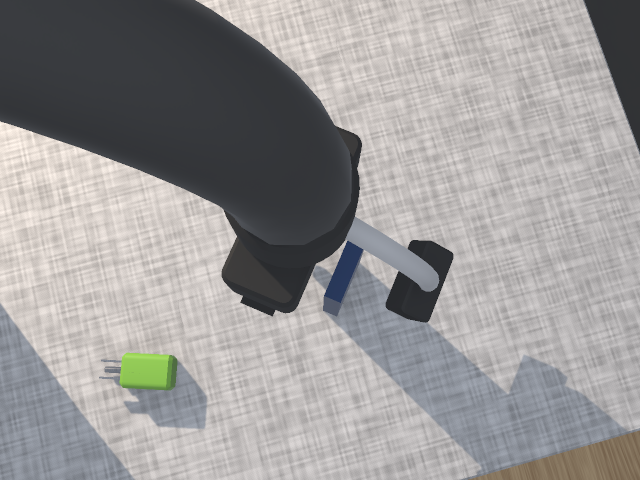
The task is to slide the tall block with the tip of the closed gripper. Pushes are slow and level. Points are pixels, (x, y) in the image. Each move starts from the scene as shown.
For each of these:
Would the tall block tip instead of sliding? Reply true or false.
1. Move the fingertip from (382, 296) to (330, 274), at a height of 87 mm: true
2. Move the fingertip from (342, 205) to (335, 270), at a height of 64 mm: true
